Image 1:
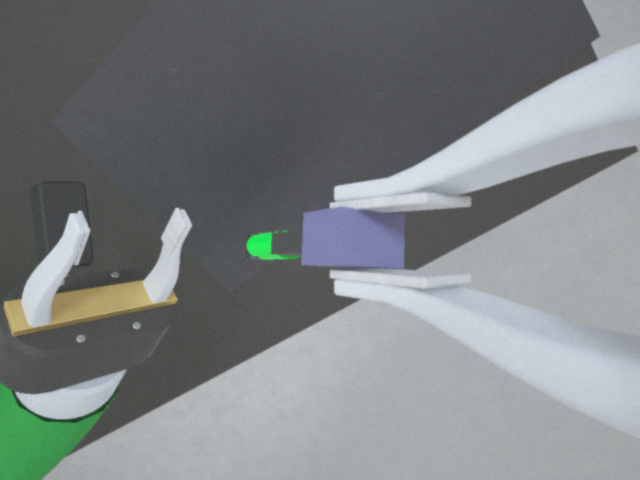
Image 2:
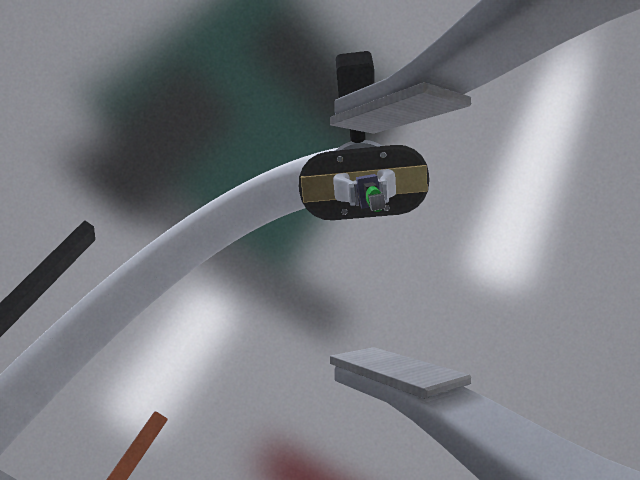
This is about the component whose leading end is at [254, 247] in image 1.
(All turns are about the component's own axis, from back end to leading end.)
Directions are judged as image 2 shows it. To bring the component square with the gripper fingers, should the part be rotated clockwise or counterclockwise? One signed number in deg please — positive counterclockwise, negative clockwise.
-4

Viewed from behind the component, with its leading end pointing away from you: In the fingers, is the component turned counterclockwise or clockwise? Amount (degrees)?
4 degrees clockwise

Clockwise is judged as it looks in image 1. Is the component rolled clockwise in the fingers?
yes
